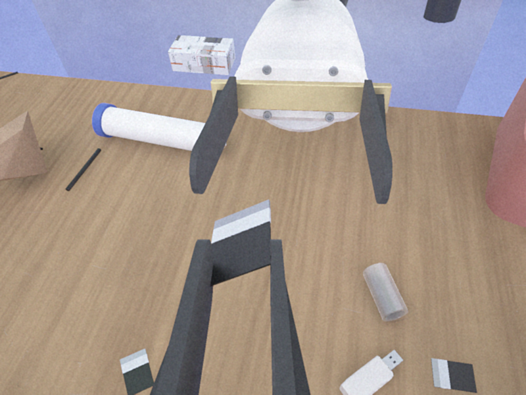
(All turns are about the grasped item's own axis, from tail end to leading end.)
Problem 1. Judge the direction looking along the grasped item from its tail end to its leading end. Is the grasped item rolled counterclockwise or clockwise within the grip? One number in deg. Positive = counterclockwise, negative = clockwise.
26
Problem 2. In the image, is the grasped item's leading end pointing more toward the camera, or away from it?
Away
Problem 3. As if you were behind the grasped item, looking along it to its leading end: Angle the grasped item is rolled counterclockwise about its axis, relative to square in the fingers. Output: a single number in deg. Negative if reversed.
26
